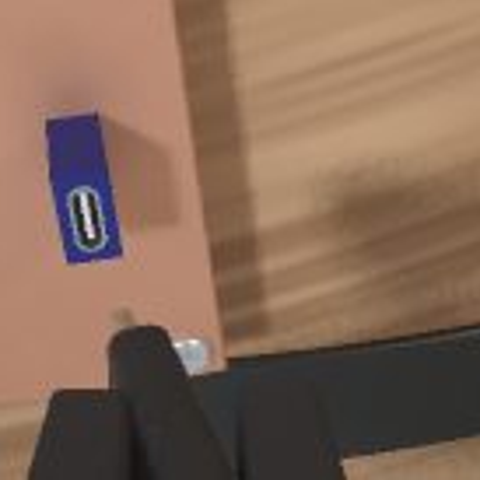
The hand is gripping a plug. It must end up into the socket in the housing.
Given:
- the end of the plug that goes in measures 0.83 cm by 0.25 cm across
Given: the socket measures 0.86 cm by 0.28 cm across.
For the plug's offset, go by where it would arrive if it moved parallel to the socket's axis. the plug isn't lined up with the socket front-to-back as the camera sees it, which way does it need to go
back, away from the camera
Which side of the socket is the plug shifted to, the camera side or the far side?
The camera side, 3 mm.
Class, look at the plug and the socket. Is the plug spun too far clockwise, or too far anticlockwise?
clockwise
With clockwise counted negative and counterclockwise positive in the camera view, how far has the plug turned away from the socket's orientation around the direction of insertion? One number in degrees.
-6°
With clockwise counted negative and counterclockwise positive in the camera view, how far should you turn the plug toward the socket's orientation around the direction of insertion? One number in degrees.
+6°
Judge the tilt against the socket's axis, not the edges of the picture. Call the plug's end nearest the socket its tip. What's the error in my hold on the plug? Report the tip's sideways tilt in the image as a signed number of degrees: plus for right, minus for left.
-8°
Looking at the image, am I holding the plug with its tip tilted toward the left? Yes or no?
Yes
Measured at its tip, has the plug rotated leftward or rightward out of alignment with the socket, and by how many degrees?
Leftward, 8°
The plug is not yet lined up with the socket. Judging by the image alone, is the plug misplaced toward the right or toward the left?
Toward the right
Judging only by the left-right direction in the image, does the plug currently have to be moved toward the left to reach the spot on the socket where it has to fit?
Yes
